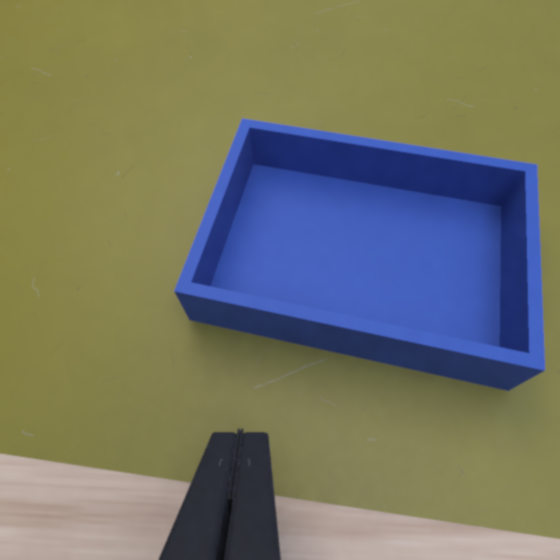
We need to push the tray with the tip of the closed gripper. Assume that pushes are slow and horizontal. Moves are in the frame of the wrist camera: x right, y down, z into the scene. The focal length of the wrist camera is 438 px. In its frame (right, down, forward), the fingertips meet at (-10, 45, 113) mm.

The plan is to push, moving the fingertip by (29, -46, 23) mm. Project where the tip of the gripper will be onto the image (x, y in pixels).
(340, 278)

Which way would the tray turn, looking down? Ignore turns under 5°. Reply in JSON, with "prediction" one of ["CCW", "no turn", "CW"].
{"prediction": "no turn"}
